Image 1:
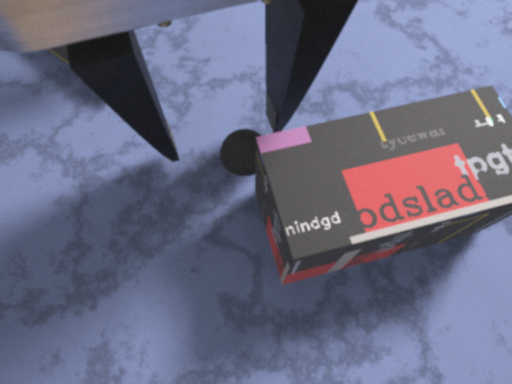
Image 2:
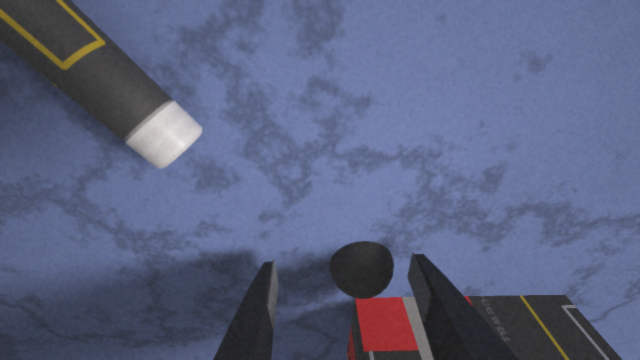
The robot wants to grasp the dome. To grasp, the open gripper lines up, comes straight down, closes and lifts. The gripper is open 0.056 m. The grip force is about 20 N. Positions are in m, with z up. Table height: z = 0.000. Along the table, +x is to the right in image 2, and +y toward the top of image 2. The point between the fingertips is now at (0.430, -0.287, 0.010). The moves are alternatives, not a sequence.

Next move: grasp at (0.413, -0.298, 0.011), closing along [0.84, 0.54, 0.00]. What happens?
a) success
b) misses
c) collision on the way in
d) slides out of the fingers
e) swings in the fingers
c

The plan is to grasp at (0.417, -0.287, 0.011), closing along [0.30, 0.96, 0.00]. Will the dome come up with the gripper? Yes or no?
No

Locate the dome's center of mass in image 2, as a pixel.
(362, 274)
